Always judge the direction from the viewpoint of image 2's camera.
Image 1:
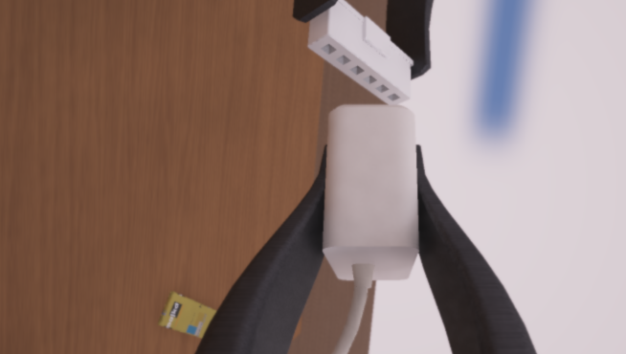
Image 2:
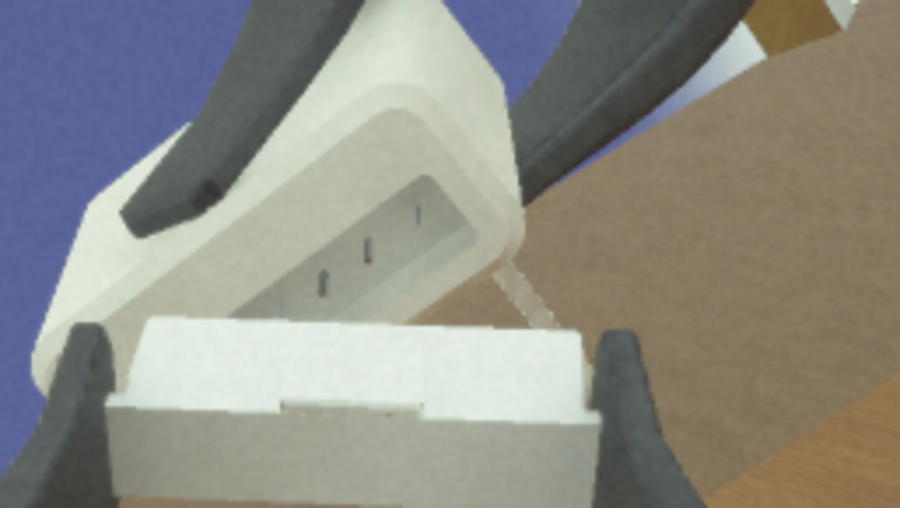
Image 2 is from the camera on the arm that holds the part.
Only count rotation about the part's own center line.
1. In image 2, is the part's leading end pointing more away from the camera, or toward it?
Away
